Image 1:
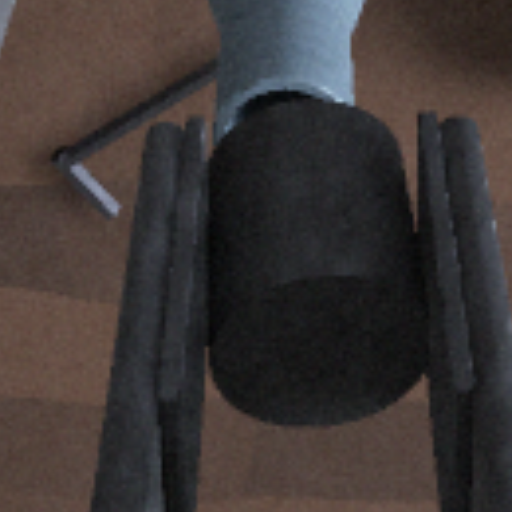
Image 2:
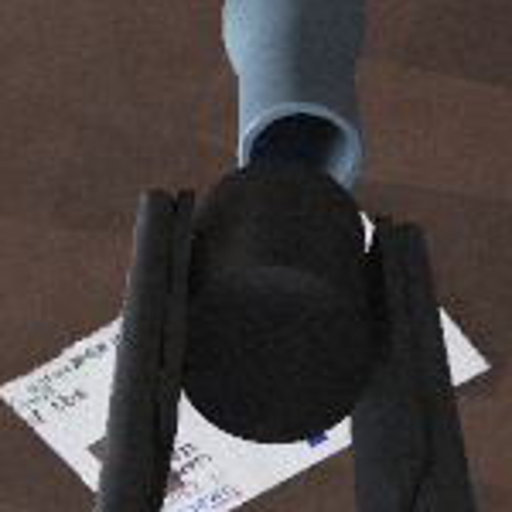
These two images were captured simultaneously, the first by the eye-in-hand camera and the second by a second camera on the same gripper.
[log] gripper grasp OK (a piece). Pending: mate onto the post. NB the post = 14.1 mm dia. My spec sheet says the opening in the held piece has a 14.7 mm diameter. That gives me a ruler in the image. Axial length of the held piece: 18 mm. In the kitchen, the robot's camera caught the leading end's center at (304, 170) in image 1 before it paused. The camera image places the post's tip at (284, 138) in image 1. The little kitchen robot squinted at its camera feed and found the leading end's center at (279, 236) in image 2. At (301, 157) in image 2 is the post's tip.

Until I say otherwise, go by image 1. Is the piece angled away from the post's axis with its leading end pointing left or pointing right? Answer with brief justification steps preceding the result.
Leading end at (304, 170)
10 mm back along its center line: (314, 267)
If it were straight, that would be at (304, 257)
The difference has a component of 9.4 px right
At about 11.76 px/mm, that's 9.4 / 11.76 = 0.8 mm
Its tail end leans asin(0.8 / 10) = 5° that way, so its leading end points left
Answer: Left
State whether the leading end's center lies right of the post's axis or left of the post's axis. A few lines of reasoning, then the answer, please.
Leading end at (304, 170), post at (284, 138)
Gap along the axis ≈ 8.4 mm
Pushed straight on, it lands at (303, 106)
Its miss has a component of 19.4 px right
Scale that way ≈ 10.2 px/mm
Offset = 19.4 / 10.2 = 1.9 mm
Answer: Right
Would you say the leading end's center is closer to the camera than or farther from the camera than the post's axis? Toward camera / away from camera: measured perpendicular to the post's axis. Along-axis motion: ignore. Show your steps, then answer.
Image 1: leading end at (304, 170), post at (284, 138)
Image 2: leading end at (279, 236), post at (301, 157)
Let g be the gap along the axis, d the offset away from image 1's camera, and s the offset to the right in image 1
s ≈ 1.9 mm
In image 1 it looks 2.7 mm out along the axis: 0.66 g + 0.75 d - 0.01 s = 2.7
In image 2 it looks 7.7 mm out along the axis: 0.62 g - 0.76 d - 0.19 s = 7.7
Solving: g = 8.4 mm, d = -3.8 mm
Answer: Closer
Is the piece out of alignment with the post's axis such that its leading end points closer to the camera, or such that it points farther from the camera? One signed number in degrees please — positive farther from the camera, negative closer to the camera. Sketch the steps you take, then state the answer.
If it were straight, the piece would be seen about 42° from end-on
It's seen about 49° from end-on
Its tail end leans 49 - 42 = 7° farther from the camera, so its leading end points closer to the camera
Answer: -7
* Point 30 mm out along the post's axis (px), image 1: (280, 416)
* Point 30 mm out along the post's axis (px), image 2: (313, 384)
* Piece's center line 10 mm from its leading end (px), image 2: (275, 299)
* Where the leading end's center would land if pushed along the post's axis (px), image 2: (278, 182)
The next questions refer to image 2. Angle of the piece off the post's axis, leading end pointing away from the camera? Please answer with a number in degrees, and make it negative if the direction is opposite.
8
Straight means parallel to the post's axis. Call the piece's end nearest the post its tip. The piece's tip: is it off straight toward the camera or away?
Away, by 8°.
